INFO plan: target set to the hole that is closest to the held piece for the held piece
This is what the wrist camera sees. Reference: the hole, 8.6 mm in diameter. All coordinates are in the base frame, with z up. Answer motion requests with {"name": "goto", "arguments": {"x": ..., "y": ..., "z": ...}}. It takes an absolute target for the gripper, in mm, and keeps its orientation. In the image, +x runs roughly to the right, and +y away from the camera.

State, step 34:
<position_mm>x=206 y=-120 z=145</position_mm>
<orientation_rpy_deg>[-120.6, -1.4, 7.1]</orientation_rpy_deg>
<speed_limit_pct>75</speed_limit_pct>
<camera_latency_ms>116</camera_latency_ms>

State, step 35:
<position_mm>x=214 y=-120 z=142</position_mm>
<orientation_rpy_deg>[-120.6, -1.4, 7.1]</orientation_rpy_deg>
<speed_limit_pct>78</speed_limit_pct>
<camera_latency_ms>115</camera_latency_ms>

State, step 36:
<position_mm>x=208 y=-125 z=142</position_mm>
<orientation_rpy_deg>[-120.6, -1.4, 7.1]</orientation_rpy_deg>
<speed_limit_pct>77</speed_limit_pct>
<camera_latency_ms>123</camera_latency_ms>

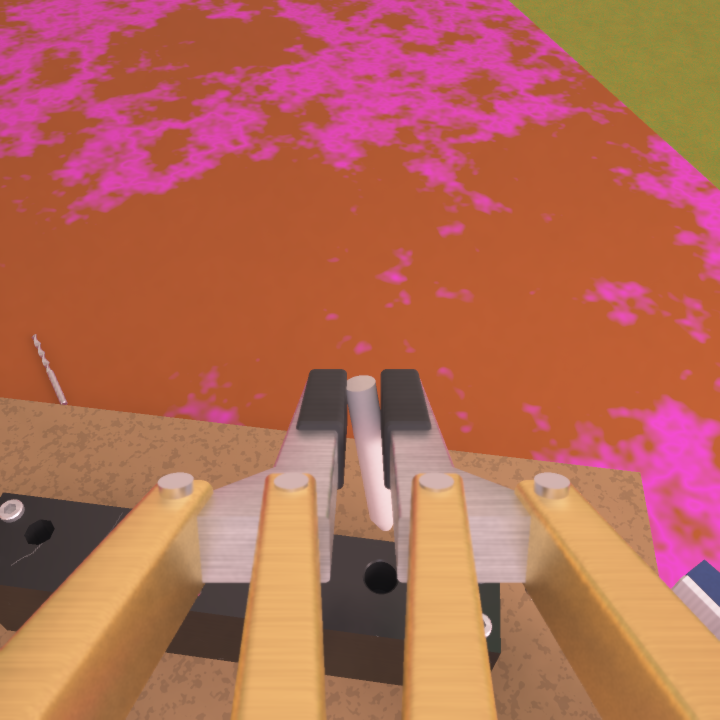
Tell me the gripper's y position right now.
-125
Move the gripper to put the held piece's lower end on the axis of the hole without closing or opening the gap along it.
{"name": "goto", "arguments": {"x": 208, "y": -125, "z": 142}}
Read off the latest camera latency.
123 ms
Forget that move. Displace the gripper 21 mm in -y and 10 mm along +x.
{"name": "goto", "arguments": {"x": 218, "y": -146, "z": 142}}
